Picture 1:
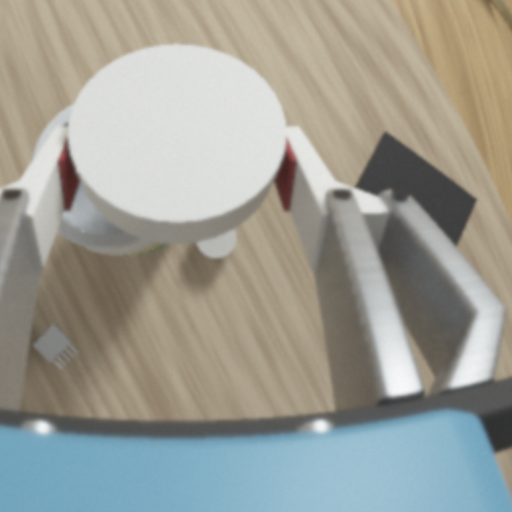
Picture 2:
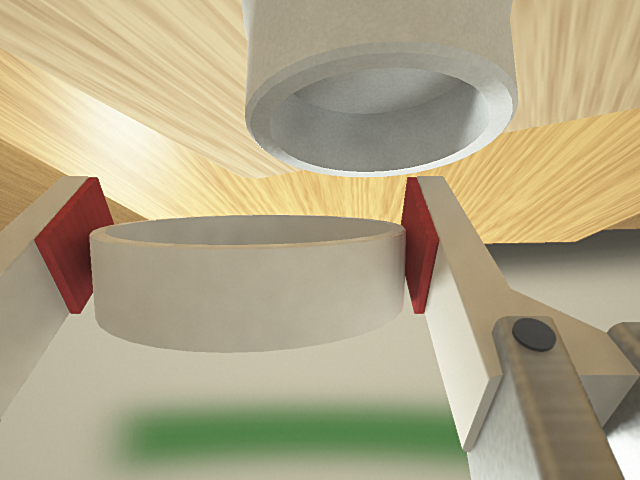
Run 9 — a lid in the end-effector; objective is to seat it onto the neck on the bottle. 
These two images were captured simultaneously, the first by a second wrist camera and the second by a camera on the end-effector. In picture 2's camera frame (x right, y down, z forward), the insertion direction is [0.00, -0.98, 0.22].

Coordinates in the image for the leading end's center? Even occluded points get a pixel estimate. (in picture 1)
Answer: [177, 150]

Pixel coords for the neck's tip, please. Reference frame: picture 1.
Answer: [104, 169]

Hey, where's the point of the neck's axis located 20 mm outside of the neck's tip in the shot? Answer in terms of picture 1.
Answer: [94, 157]

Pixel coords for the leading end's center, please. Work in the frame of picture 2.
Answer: [255, 225]

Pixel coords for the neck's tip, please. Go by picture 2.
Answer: [376, 132]

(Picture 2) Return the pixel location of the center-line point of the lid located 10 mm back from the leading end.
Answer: [256, 273]

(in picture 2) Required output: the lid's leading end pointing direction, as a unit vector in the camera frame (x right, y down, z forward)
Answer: [0.00, -0.99, -0.13]

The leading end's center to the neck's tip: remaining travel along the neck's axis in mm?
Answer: 19.6 mm

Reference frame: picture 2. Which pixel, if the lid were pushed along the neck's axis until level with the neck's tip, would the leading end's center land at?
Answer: [258, 137]

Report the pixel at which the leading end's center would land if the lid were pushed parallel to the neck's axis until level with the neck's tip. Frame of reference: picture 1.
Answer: [177, 163]

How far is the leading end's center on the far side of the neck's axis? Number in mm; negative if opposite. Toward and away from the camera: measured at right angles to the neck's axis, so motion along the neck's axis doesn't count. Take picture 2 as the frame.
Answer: 2.3

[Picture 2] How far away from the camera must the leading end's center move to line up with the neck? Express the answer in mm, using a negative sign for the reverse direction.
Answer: -2.3

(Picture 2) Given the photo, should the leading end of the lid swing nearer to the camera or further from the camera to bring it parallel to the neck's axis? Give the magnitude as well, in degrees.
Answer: Further, 20°

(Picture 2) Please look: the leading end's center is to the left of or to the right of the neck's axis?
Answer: Left

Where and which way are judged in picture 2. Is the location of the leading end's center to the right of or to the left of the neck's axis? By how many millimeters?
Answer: Left, 25.0 mm

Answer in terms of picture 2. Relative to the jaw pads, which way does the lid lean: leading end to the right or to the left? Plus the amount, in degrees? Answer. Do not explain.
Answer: 0°

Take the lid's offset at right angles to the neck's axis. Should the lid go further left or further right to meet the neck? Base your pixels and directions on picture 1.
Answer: left

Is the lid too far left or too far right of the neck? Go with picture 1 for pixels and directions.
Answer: right
